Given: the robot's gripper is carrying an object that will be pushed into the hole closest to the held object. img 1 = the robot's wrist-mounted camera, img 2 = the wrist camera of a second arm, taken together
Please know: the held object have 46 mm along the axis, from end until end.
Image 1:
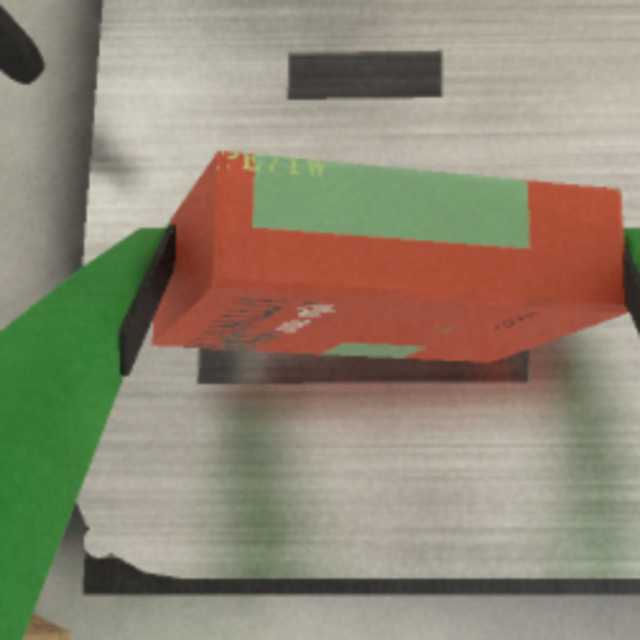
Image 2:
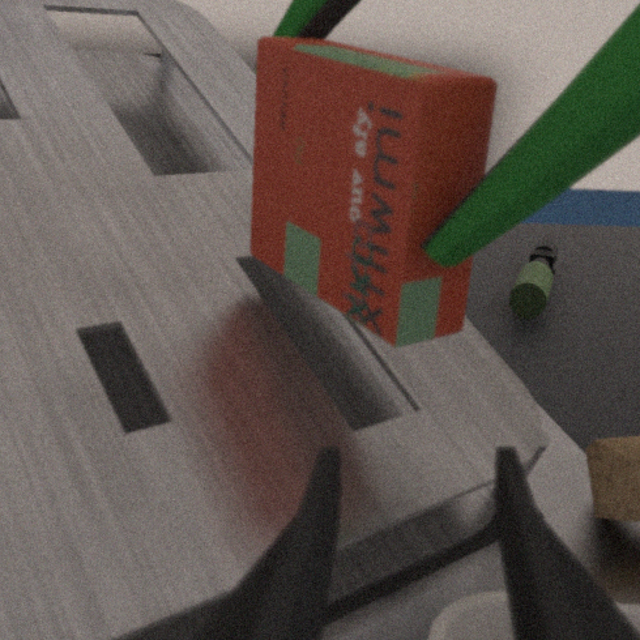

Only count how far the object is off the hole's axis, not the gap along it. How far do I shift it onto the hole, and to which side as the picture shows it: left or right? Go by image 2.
2.0 mm to the left

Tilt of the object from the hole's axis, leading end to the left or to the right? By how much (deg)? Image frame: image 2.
right, 14.1°

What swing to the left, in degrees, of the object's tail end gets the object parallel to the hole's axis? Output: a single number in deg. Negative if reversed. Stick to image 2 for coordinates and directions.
-14.1

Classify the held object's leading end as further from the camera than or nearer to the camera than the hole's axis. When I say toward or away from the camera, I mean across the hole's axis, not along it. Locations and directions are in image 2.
nearer

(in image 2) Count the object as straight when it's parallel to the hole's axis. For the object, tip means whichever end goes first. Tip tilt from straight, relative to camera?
15.6° toward the camera.

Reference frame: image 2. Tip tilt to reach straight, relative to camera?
15.6° away from the camera.

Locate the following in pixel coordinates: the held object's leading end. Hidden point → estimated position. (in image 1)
(326, 302)

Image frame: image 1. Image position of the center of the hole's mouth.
(362, 328)

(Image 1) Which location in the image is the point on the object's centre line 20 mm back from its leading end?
(366, 276)

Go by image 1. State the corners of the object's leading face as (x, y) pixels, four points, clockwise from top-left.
(163, 244), (480, 267), (482, 357), (157, 340)

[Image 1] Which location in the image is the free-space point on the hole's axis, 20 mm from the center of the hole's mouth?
(354, 305)

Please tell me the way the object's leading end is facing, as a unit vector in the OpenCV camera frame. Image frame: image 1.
[-0.32, 0.30, 0.90]

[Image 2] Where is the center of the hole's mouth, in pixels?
(323, 330)

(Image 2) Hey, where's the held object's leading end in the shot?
(347, 292)

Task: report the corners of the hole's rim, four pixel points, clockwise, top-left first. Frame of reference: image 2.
(234, 257), (299, 248), (421, 410), (353, 431)

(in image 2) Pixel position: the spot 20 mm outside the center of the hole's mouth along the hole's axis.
(348, 259)

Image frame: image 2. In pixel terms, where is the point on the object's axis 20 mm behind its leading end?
(355, 196)

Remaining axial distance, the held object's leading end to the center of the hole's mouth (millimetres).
15.2 mm

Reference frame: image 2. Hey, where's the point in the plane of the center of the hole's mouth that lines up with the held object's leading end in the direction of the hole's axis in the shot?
(327, 345)

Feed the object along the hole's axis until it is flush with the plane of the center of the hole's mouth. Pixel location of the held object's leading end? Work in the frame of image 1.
(335, 320)

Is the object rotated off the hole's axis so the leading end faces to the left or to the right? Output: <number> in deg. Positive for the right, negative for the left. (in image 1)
-20.9

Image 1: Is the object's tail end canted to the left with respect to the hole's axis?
no

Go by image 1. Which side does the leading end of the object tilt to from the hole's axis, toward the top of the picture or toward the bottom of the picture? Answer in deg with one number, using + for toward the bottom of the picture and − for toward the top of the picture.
-0.2

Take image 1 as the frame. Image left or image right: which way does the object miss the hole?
Image left
